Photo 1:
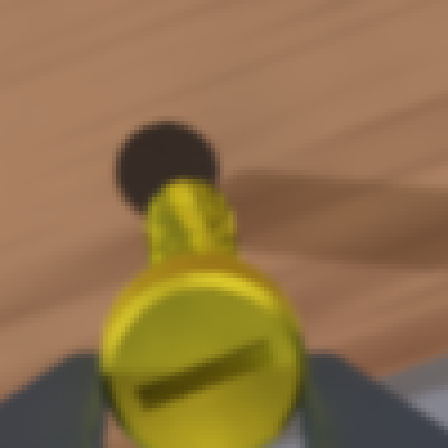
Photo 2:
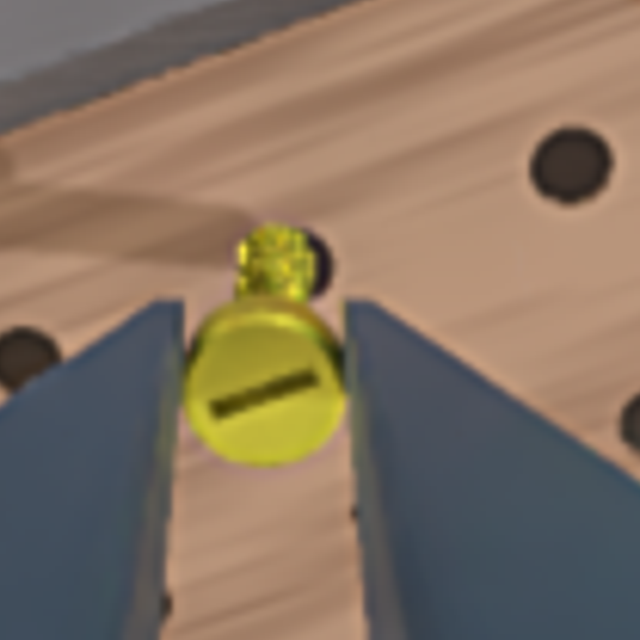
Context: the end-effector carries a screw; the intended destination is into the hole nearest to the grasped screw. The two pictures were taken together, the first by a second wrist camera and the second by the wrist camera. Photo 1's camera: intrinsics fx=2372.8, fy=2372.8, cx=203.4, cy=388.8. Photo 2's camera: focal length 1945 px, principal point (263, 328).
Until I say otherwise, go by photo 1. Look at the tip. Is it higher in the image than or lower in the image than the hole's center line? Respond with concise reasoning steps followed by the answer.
Tip at (189, 221), hole at (166, 172)
Gap along the axis ≈ 4.0 mm
Pushed straight in, it lands at (189, 205)
Its miss has a component of 32.5 px toward the bottom of the picture
Scale that way ≈ 14.17 px/mm
Offset = 32.5 / 14.17 = 2.3 mm
=> Lower
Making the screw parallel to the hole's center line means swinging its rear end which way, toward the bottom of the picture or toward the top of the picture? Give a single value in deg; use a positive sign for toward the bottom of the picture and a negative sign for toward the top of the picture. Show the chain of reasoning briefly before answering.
Tip at (189, 221)
30 mm back along its center line: (204, 370)
If it were straight, that would be at (186, 369)
The difference has a component of 1.2 px toward the bottom of the picture
At about 17.12 px/mm, that's 1.2 / 17.12 = 0.1 mm
Its rear end leans asin(0.1 / 30) = 0° that way
=> 0
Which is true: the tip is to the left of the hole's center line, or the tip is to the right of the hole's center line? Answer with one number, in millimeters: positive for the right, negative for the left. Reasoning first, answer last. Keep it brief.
Tip at (189, 221), hole at (166, 172)
Gap along the axis ≈ 4.0 mm
Pushed straight in, it lands at (189, 205)
Its miss has a component of 22.9 px to the right
Scale that way ≈ 14.61 px/mm
Offset = 22.9 / 14.61 = 1.6 mm
=> +1.6
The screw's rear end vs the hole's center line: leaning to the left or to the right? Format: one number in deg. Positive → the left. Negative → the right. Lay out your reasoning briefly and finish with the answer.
Tip at (189, 221)
30 mm back along its center line: (204, 370)
If it were straight, that would be at (186, 369)
The difference has a component of 17.8 px to the right
At about 18.15 px/mm, that's 17.8 / 18.15 = 1.0 mm
Its rear end leans asin(1.0 / 30) = 2° that way, so its tip points to the left
=> -2
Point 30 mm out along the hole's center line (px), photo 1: (159, 307)
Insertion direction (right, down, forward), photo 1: [0.00, -0.34, 0.94]
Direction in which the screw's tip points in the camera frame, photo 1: [-0.03, -0.34, 0.94]
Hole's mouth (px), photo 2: (293, 268)
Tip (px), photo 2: (275, 256)
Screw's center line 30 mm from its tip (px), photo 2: (263, 389)
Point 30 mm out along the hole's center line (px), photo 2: (299, 399)
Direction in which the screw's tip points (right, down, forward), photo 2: [0.03, -0.34, 0.94]
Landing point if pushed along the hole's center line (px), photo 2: (274, 242)
